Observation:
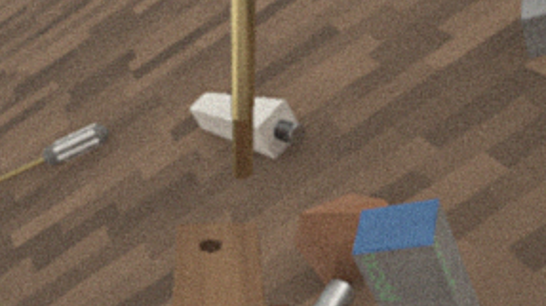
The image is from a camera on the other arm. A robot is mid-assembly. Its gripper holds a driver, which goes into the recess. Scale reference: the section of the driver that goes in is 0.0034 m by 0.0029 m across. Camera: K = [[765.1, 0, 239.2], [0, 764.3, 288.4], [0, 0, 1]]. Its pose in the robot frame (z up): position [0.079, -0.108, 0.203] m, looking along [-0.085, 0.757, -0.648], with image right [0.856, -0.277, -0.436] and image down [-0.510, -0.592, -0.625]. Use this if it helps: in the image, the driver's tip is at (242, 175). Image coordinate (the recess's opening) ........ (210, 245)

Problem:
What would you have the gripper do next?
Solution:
Turn the driver 18° clockwise, as seen from its back end. Shift the driver 0.005 m left and 0.001 m closer to the camera. Then push it straight in.
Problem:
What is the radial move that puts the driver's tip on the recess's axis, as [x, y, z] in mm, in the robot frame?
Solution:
[-4.6, 0.8, 2.4]
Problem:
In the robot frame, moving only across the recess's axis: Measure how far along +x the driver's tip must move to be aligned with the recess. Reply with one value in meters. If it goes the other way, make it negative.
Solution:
-0.005
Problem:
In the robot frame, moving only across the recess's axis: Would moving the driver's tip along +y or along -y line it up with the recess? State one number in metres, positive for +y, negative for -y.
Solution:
+0.001
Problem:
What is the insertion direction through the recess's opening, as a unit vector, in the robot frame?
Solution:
[-0.46, 0.00, -0.89]
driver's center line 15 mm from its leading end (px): (243, 83)
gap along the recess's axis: 0.013 m
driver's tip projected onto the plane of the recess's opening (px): (242, 242)
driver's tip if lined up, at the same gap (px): (209, 177)
